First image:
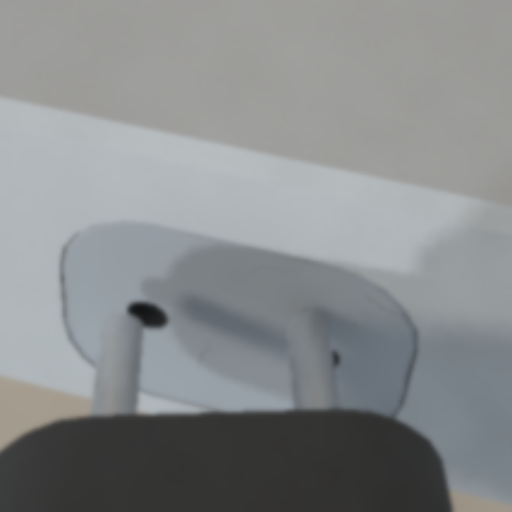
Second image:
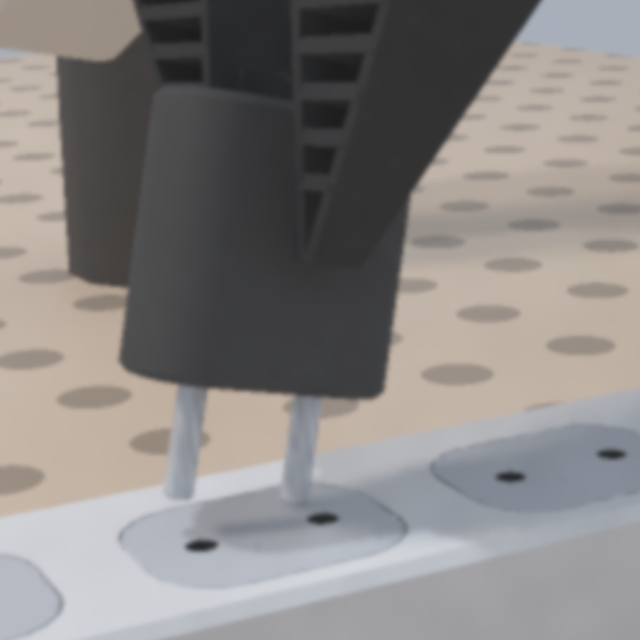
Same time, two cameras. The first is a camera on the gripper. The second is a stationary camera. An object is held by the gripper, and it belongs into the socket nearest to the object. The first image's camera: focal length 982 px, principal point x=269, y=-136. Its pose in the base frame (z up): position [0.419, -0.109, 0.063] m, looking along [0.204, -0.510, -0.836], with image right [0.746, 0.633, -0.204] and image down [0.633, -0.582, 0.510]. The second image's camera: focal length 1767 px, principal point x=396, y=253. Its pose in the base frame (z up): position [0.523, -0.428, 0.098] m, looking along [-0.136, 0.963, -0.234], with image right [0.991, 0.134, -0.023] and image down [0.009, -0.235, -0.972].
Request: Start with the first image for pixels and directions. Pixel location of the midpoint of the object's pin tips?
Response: x=215, y=323
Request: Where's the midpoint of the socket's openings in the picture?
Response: x=231, y=335
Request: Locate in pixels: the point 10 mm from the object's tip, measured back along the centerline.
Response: x=215, y=414
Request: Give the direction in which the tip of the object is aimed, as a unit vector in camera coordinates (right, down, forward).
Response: [-0.05, -0.43, 0.90]
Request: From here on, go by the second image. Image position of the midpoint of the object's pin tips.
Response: x=236, y=500
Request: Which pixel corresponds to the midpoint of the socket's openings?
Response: x=263, y=532
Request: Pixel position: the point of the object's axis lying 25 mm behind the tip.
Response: x=259, y=330
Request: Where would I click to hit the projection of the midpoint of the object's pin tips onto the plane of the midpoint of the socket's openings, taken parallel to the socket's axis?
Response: x=237, y=519
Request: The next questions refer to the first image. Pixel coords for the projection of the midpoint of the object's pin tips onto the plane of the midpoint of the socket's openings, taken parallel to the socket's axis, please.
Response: x=222, y=297
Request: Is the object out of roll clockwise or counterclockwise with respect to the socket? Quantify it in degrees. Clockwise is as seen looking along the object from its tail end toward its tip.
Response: Counterclockwise, 3°
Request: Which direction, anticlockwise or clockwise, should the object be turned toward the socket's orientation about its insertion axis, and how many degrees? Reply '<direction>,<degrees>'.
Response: clockwise,3
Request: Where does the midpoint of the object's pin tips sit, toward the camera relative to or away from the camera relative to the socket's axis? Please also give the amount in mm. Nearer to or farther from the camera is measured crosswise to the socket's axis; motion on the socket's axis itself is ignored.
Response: Toward, 6 mm
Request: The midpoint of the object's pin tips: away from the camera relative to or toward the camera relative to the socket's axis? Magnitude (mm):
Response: Toward, 6 mm
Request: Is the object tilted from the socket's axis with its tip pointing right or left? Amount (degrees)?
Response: Left, 13°
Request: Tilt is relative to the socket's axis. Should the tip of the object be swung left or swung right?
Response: It should be swung right.
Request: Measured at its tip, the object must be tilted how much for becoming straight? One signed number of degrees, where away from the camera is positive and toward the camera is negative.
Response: -9°
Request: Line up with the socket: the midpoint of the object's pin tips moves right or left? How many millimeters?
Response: Right, 2 mm
